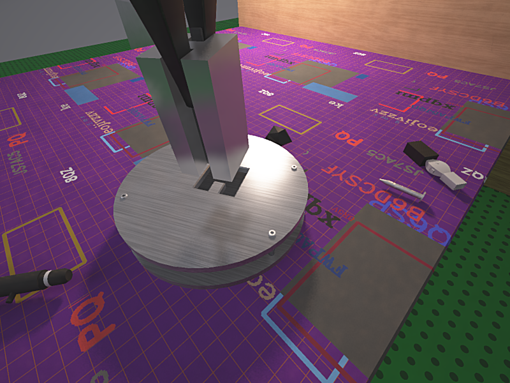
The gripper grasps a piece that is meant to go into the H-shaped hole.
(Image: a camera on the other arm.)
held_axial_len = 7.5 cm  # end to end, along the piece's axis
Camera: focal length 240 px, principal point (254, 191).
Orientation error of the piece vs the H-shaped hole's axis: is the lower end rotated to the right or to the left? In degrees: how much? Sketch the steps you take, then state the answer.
Lower end at (217, 159)
50 mm back along its center line: (200, 92)
If it were straight, that would be at (205, 90)
The difference has a component of 4.9 px to the left
At about 1.75 px/mm, that's 4.9 / 1.75 = 2.8 mm
Its tail end leans asin(2.8 / 50) = 3° that way, so its lower end points to the right
So: right, 3°
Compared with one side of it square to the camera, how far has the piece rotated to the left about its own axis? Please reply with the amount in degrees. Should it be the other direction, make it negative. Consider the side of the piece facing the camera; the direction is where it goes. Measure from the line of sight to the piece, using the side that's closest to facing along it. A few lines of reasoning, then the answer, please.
Across its lower end, its midline runs from (194, 156) to (241, 163)
Square to the camera, that would run from (191, 165) to (242, 154)
So it's rolled about 32° to the left
So: 32
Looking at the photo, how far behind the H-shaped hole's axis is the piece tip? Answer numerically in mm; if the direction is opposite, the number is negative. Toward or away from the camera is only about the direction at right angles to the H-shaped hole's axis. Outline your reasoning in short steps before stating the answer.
Lower end at (217, 159), H-shaped hole at (222, 177)
Gap along the axis ≈ 36.2 mm
Pushed straight in, it lands at (222, 194)
Its miss has a component of 17.1 px toward the viewer
Scale that way ≈ 0.78 px/mm
Offset = 17.1 / 0.78 = 21.9 mm
So: -21.9
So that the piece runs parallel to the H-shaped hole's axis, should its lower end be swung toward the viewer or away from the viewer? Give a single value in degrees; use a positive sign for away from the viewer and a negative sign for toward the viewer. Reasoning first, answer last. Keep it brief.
If it were straight, the piece would be seen about 54° from end-on
It's seen about 51° from end-on
Its tail end leans 54 - 51 = 3° toward the viewer, so its lower end points away from the viewer
So: -3
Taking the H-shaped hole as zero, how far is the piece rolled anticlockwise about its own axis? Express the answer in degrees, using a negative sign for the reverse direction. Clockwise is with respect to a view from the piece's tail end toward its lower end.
1
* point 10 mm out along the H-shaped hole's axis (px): (220, 168)
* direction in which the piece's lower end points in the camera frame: [0.07, 0.67, 0.74]
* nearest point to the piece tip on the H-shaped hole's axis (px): (216, 143)
